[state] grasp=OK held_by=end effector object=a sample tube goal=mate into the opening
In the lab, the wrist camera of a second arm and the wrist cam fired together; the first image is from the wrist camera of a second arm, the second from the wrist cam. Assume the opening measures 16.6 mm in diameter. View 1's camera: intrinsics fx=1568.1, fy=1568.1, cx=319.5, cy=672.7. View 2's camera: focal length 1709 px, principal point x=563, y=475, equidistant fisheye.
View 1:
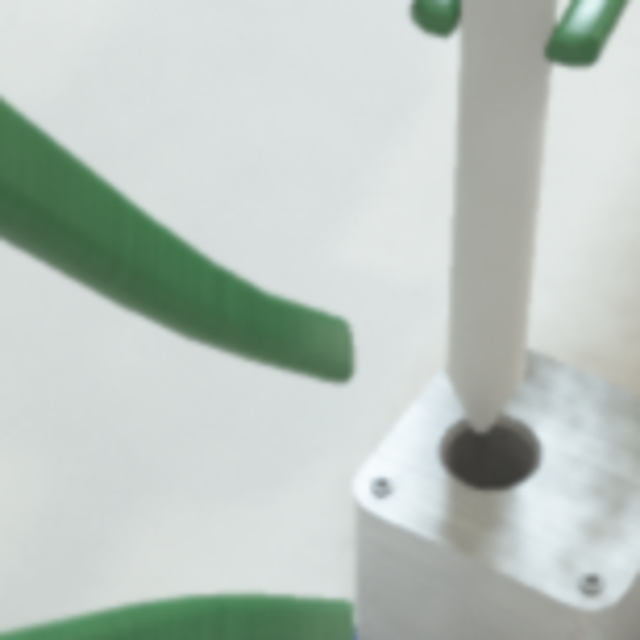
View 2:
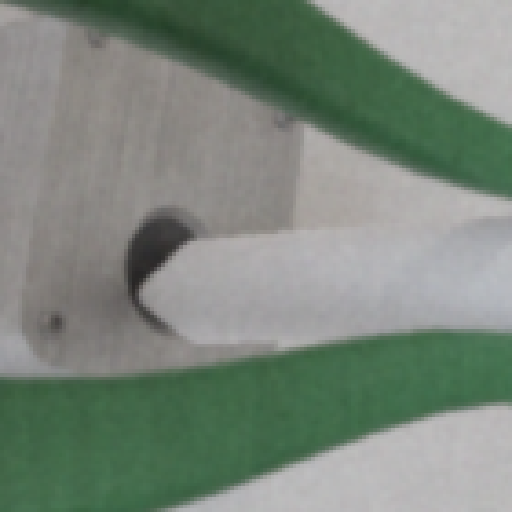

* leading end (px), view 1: x=481, y=425
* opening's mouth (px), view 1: x=490, y=451
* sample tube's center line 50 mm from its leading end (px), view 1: x=496, y=193
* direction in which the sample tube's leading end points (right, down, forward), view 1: [0.03, 0.64, 0.76]
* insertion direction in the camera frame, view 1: [0.03, 0.55, 0.84]
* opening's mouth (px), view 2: x=174, y=272
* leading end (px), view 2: x=149, y=294
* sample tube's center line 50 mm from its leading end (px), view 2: x=387, y=282
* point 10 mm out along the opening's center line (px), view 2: x=221, y=266
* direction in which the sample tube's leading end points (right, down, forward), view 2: [-0.76, -0.05, 0.65]
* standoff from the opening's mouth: 0.3 mm
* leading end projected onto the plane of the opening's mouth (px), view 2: x=147, y=294
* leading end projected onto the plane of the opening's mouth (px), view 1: x=481, y=426
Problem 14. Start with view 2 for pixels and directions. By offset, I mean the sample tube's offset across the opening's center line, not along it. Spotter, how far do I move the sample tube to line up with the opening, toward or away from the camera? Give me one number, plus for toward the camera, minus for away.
-5.7 mm
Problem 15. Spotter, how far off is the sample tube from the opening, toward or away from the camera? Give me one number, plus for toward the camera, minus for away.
+5.7 mm
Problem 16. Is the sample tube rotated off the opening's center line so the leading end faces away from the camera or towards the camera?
away
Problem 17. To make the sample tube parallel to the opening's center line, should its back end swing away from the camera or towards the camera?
away
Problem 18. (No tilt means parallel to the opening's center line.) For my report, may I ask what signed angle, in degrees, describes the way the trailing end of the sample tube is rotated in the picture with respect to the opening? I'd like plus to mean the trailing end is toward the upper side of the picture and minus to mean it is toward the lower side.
-2°
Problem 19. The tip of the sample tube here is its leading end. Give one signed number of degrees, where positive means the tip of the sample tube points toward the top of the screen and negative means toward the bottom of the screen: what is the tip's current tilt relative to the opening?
2
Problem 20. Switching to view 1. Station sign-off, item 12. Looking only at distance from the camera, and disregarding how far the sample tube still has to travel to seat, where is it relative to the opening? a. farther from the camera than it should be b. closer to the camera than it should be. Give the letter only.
a
